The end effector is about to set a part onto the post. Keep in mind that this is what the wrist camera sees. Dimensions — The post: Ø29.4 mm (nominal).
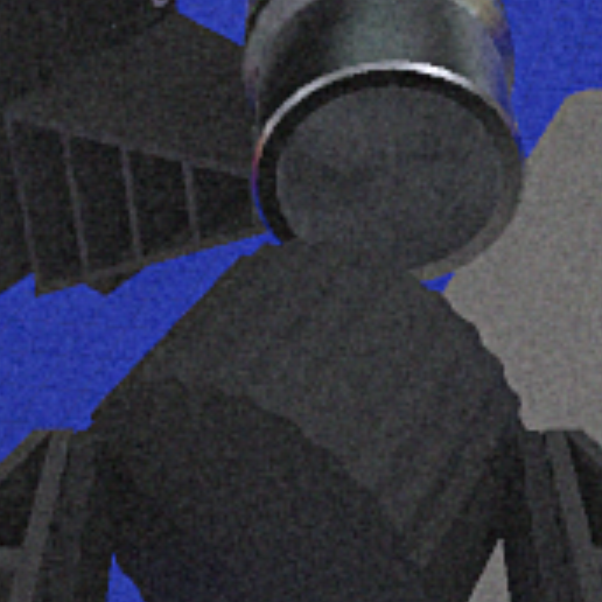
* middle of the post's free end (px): (389, 182)
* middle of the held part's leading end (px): (358, 394)
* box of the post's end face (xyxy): [257, 70, 521, 284]
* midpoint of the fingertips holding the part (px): (308, 483)
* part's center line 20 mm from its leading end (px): (249, 547)
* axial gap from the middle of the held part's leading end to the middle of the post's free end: 18.2 mm
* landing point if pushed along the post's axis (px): (352, 268)

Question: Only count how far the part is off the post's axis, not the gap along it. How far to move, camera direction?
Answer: 11.3 mm toward the camera.

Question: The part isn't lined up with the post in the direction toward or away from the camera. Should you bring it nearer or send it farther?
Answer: Nearer

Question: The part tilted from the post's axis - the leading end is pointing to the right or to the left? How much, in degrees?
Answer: right, 29°

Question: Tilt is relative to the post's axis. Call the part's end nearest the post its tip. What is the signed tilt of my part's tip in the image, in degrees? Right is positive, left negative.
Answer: 29°

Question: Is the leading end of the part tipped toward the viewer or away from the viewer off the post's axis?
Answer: away

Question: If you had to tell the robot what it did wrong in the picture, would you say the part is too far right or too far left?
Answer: I'd say it's too far left.

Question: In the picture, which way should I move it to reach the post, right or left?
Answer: right
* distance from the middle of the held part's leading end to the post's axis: 12.2 mm
